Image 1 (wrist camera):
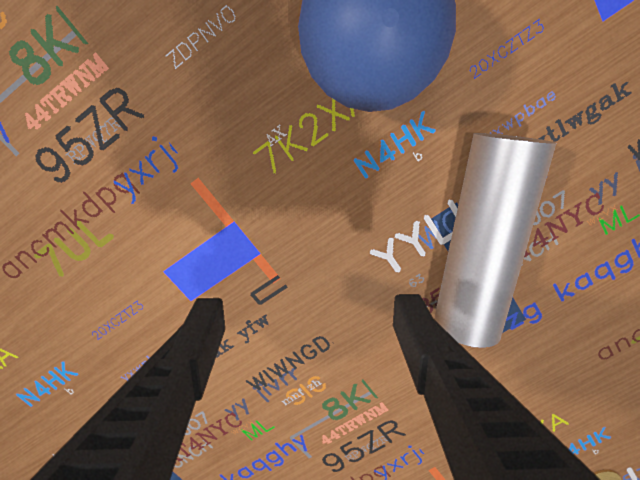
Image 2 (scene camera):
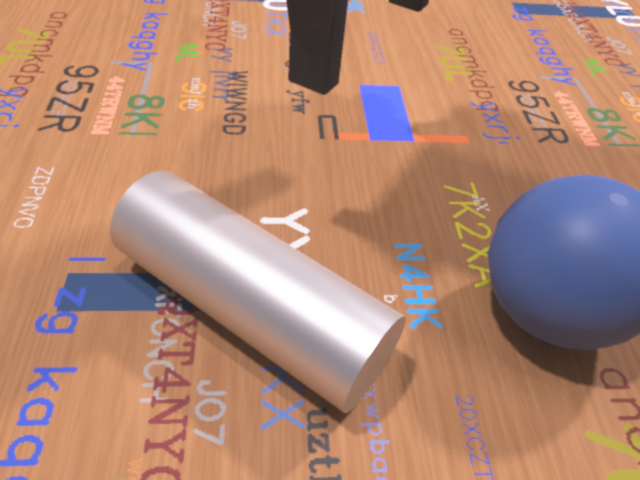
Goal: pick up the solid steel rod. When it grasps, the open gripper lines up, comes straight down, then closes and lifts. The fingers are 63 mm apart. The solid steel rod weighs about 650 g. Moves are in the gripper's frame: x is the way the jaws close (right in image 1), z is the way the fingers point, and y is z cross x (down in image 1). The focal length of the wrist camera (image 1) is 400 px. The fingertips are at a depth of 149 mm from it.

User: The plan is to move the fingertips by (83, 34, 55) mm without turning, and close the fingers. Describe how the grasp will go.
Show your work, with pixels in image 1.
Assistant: Open fingertips: (404, 312) and (520, 310)
Their height above the table: 7 mm
Way in: clear.
The fingers overlap it by 27 mm from their tips.
Width at the pads: 33 mm
Once gripped, the pads press on it head-on.
Weight: about 650 g
Center of mass: (487, 241), 46 mm horizontally from the middle of where it's gripped
That's more twist than the pads can resist.
Answer: It swings in the fingers, since they grip too far from its center of mass.

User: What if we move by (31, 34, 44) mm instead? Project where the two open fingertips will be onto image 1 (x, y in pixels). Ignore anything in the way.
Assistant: (308, 326) and (431, 324)

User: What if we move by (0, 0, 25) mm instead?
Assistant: (235, 284) and (381, 281)
